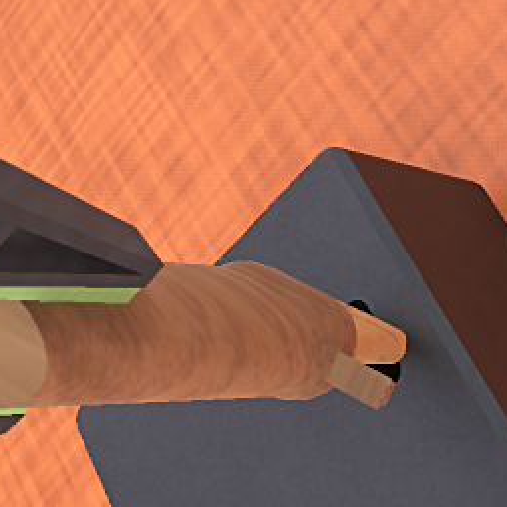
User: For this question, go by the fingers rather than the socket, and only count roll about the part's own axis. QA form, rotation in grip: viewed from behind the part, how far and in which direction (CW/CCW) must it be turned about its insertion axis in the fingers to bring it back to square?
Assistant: 23.7° CW
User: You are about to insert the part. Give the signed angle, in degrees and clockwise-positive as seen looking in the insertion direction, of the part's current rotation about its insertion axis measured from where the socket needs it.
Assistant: -26.9°
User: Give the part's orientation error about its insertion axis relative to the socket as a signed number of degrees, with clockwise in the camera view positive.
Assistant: -26.9°
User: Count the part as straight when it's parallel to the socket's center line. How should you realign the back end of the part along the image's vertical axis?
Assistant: Tilt it up
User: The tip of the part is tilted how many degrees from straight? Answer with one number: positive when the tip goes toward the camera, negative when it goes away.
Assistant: -12.7°
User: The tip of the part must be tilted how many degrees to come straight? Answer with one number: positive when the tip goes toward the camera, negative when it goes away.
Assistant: +12.7°
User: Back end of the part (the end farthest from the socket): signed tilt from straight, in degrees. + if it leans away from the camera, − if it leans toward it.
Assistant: -12.7°
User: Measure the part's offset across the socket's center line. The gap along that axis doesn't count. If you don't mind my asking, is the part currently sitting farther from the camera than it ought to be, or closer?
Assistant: closer
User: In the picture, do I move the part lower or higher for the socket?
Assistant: Move it lower in the picture.
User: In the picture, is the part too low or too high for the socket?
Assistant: It's too high in the picture.
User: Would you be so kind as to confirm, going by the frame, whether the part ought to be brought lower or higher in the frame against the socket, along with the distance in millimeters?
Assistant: Lower, 2 mm
